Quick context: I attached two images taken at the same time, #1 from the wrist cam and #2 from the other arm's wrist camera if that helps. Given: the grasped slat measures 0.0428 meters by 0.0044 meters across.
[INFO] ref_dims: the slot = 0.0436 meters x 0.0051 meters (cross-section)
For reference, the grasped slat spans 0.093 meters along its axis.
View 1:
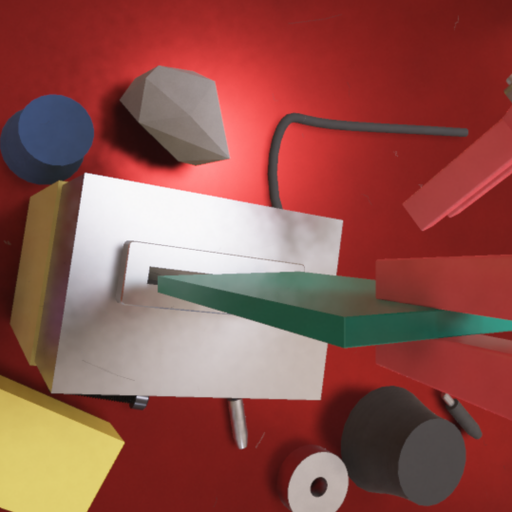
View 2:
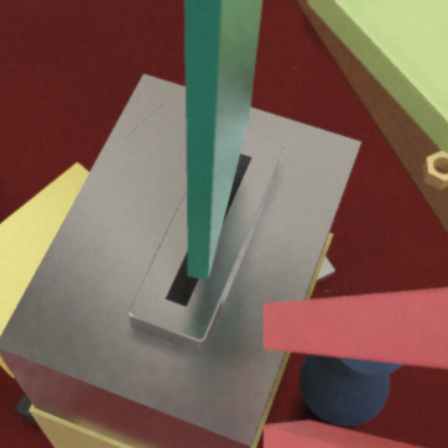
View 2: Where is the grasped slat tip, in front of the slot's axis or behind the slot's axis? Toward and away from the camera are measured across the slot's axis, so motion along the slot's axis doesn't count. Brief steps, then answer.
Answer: View 2: tip at [220, 193], slot at [210, 224]
View 1: tip at [232, 281], slot at [219, 283]
Let g be the gap along the axis, d the offset away from view 2's camera, and s the offset to the right in view 2
s ≈ 1.6 mm
In view 2 it looks 7.0 mm out along the axis: 0.51 g + 0.86 d - 0.01 s = 7.0
In view 1 it looks 3.4 mm out along the axis: 0.36 g - 0.87 d - 0.35 s = 3.4
Solving: g = 12.6 mm, d = 0.7 mm
Answer: Behind
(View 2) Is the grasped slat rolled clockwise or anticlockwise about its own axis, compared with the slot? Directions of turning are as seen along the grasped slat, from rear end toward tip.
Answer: Anticlockwise
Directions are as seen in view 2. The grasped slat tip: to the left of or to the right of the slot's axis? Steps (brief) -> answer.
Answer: Tip at [220, 193], slot at [210, 224]
Gap along the axis ≈ 12.6 mm
Pushed straight in, it lands at [217, 222]
Its miss has a component of 6.9 px to the right
Scale that way ≈ 4.25 px/mm
Offset = 6.9 / 4.25 = 1.6 mm
Answer: Right
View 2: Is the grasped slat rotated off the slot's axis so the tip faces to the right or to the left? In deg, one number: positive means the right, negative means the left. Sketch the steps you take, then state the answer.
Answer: Tip at [220, 193]
50 mm back along its center line: [231, 20]
If it were straight, that would be at [233, 17]
The difference has a component of 1.8 px to the left
At about 6.37 px/mm, that's 1.8 / 6.37 = 0.3 mm
Its rear end leans asin(0.3 / 50) = 0° that way
Answer: 0
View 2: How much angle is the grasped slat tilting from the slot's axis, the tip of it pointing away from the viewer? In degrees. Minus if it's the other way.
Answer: 1
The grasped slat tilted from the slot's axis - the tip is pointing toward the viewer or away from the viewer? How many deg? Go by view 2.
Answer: 1 deg away
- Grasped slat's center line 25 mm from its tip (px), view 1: [270, 288]
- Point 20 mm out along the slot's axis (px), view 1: [245, 288]
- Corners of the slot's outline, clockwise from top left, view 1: [149, 266], [285, 282], [283, 298], [146, 283]
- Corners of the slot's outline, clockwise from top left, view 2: [232, 150], [252, 157], [186, 306], [165, 299]
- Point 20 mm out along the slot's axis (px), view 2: [213, 175]
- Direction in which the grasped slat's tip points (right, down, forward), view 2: [0.01, 0.41, 0.91]
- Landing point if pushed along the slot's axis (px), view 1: [216, 278]
